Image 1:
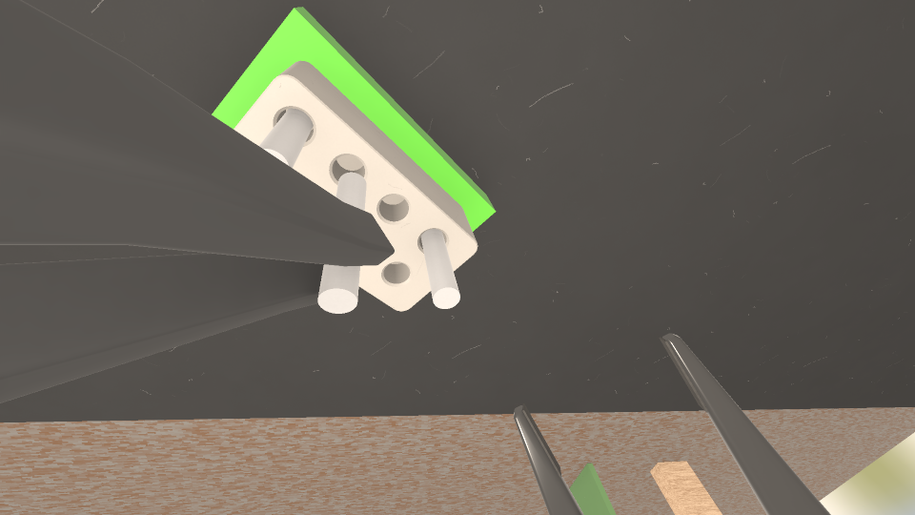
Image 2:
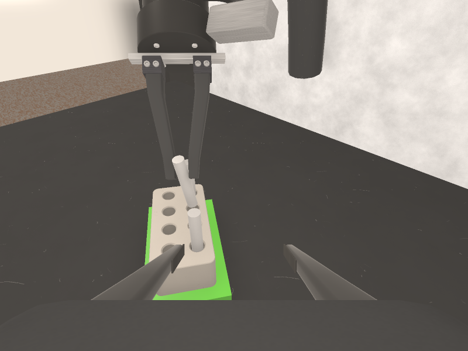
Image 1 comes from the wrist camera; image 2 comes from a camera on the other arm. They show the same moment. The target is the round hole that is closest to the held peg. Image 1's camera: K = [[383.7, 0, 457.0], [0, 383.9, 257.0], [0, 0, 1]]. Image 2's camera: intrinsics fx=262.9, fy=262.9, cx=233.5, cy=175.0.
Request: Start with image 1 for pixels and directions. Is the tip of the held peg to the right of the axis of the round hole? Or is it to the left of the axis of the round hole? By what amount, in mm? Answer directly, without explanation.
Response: Right, 2.2 mm
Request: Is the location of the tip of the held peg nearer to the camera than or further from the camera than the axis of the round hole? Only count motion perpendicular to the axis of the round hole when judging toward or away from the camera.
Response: Further
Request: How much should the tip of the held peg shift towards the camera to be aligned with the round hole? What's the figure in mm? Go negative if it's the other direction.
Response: 1.5
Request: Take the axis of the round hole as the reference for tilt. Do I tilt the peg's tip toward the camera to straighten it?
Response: No.
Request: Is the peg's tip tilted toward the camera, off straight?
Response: Yes.
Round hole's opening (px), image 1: (348, 171)
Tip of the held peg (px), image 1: (352, 184)
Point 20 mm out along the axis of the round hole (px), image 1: (345, 191)
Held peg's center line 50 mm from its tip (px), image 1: (341, 273)
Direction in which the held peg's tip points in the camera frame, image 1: [-0.13, -0.68, 0.72]
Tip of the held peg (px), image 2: (192, 203)
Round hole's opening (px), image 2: (193, 207)
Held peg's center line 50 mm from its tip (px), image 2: (181, 168)
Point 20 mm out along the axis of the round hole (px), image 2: (191, 193)
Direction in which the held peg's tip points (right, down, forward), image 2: [0.10, 0.72, 0.69]
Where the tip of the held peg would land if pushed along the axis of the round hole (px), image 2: (193, 209)
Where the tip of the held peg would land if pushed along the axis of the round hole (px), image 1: (353, 176)
